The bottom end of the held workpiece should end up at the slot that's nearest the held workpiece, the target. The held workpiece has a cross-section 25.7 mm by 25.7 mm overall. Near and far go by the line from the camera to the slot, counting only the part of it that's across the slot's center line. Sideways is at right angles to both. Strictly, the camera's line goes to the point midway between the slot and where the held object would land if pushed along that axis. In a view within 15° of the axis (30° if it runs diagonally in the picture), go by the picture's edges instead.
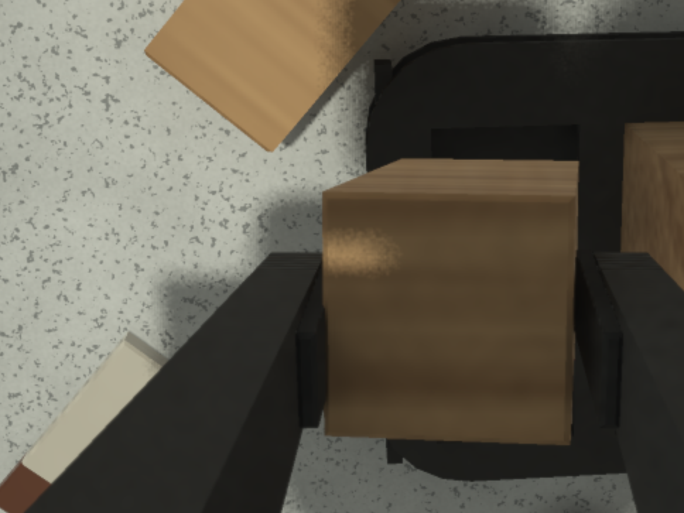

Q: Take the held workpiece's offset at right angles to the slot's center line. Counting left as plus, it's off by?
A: 5.6 mm
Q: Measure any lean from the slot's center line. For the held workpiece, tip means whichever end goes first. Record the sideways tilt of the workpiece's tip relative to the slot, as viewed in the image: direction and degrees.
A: Right, 6.3°
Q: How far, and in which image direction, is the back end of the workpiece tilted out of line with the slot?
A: 6.3° to the left
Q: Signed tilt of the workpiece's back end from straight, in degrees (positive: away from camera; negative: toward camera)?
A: -13.3°
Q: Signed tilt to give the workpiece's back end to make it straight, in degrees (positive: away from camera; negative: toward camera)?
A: +13.3°
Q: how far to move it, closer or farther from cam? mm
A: farther, 6.6 mm
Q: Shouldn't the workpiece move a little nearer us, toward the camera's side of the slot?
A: No
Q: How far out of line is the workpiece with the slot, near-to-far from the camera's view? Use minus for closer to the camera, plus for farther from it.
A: -6.6 mm
